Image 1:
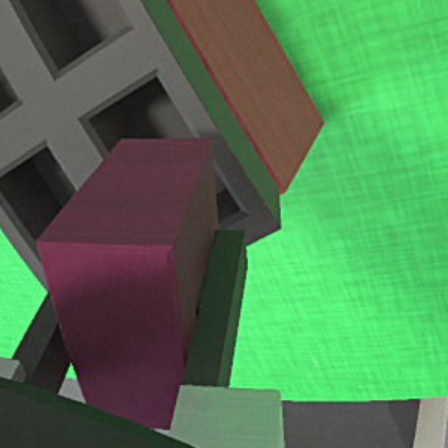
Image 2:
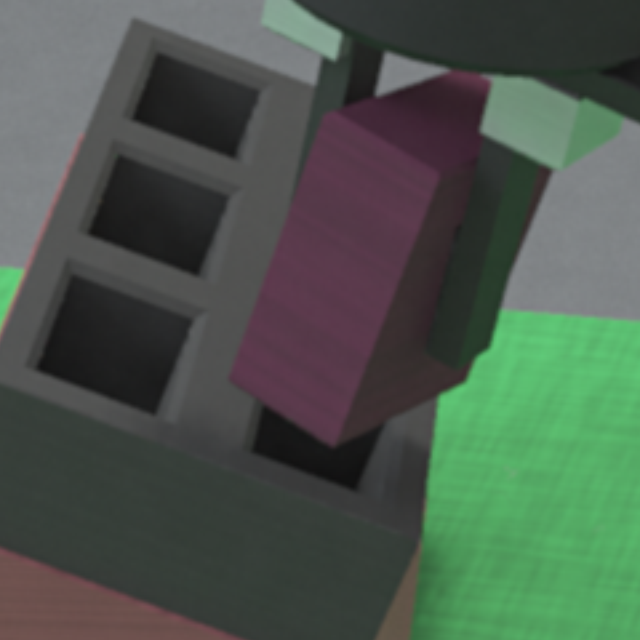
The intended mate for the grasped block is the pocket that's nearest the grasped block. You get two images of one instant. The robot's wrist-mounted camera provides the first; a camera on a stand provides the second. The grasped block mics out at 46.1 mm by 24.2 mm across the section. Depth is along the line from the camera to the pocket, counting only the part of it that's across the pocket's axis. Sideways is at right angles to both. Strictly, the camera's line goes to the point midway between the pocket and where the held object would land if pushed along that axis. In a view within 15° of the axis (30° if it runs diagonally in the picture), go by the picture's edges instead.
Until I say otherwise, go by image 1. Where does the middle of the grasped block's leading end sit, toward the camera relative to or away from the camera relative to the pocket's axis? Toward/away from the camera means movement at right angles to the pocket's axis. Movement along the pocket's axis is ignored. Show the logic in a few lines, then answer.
Image 1: leading end at [174, 216], pocket at [162, 167]
Image 2: leading end at [347, 385], pocket at [330, 417]
Let g be the gap along the axis, d the offset away from image 1's camera, and s the offset to the right in image 1
s ≈ 9.2 mm
In image 1 it looks 9.9 mm out along the axis: 0.38 g + 0.92 d - 0.07 s = 9.9
In image 2 it looks 6.6 mm out along the axis: 0.9 g - 0.26 d - 0.34 s = 6.6
Solving: g = 12.6 mm, d = 6.3 mm
Answer: away
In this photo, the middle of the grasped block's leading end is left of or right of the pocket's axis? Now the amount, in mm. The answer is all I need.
right, 9.2 mm
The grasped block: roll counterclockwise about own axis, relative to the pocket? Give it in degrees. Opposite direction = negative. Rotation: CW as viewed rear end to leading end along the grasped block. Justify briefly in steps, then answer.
Across its leading end, its midline runs from [136, 216] to [214, 216]
Matched to the pocket, that would run from [143, 232] to [208, 199]
So it's rolled about 28° clockwise
Answer: -28
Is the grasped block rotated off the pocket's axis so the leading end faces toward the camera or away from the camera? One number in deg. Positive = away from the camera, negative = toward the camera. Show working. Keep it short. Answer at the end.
If it were straight, the grasped block would be seen about 27° from end-on
It's seen about 30° from end-on
Its rear end leans 30 - 27 = 3° away from the camera, so its leading end points toward the camera
Answer: -3
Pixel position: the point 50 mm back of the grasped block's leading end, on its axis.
[130, 333]
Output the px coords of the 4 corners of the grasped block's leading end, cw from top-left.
[126, 141], [208, 140], [220, 282], [146, 281]
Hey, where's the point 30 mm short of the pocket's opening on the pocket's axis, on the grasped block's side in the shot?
[138, 208]
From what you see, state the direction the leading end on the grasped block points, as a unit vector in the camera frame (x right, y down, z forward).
[-0.02, -0.28, 0.96]
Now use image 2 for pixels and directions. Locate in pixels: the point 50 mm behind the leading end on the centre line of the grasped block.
[440, 146]
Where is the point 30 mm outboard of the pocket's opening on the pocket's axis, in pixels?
[389, 280]
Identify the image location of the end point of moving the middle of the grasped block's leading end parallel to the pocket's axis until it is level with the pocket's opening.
[322, 442]
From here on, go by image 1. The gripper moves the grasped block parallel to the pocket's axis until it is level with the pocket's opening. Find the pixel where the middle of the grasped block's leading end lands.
[181, 199]
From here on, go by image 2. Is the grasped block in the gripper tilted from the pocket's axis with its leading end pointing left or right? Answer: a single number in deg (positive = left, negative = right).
-2
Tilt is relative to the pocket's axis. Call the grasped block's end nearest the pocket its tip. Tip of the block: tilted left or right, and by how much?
Right by 2°
